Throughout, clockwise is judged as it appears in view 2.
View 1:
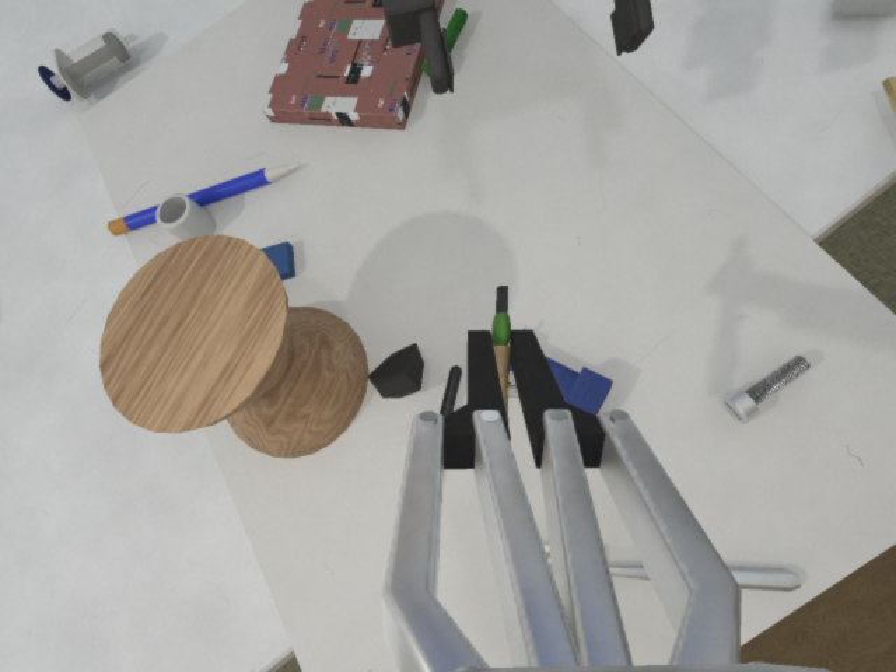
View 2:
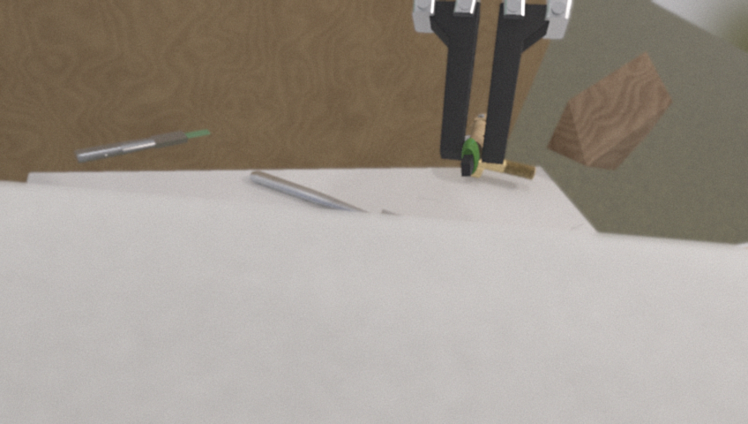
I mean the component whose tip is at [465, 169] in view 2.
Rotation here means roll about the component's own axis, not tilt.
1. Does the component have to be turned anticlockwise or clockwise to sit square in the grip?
clockwise
